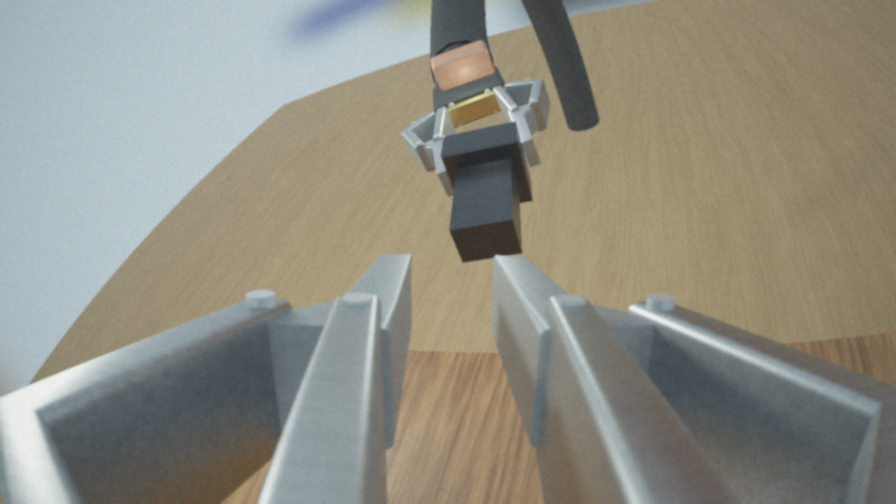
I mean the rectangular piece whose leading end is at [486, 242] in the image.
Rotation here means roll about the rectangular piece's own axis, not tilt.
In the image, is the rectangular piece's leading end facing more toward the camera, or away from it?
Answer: Toward
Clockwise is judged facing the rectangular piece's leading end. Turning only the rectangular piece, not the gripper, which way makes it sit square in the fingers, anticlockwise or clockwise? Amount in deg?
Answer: Anticlockwise, 4 deg
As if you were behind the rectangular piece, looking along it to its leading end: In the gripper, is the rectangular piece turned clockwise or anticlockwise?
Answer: Anticlockwise
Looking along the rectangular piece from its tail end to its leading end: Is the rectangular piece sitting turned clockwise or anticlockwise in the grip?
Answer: Anticlockwise
